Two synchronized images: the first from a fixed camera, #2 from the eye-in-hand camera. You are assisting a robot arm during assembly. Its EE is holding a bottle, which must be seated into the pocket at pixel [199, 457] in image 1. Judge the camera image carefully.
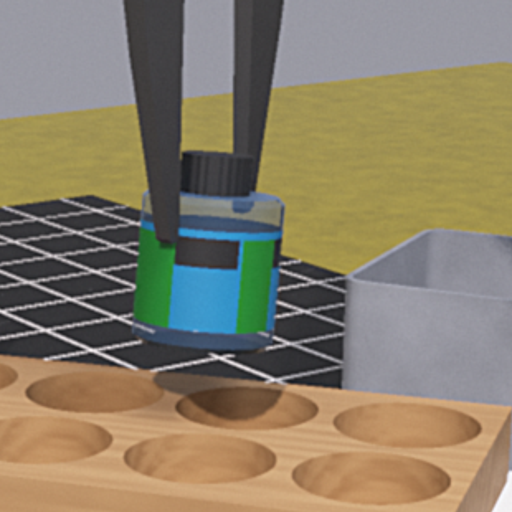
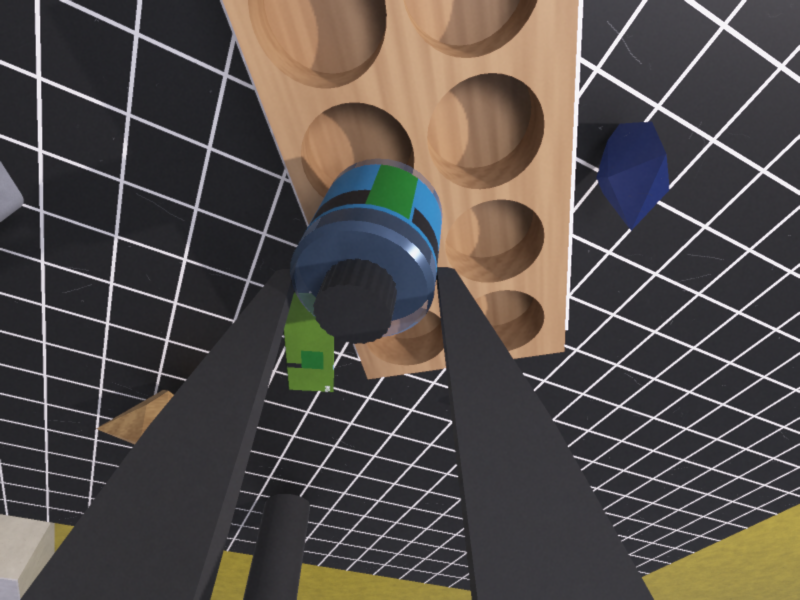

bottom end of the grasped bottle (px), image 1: [201, 342]
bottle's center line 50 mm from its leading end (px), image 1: [215, 183]
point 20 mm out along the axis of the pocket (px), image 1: [200, 393]
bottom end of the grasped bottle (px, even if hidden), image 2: [384, 212]
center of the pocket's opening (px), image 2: [485, 135]
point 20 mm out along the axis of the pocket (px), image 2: [494, 156]
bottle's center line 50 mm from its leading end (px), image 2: [358, 295]
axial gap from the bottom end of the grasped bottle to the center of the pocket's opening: 22.5 mm
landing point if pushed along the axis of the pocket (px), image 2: [385, 185]
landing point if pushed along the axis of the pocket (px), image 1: [200, 411]

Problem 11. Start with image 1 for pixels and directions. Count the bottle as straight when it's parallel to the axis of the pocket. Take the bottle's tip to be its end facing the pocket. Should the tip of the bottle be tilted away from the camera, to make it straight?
Yes

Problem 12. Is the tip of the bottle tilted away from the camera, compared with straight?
No

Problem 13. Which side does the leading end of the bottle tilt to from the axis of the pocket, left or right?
left

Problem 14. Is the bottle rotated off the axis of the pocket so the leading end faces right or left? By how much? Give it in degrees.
left, 4°

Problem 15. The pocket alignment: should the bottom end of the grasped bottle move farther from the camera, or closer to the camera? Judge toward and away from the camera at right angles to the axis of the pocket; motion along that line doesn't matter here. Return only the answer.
closer
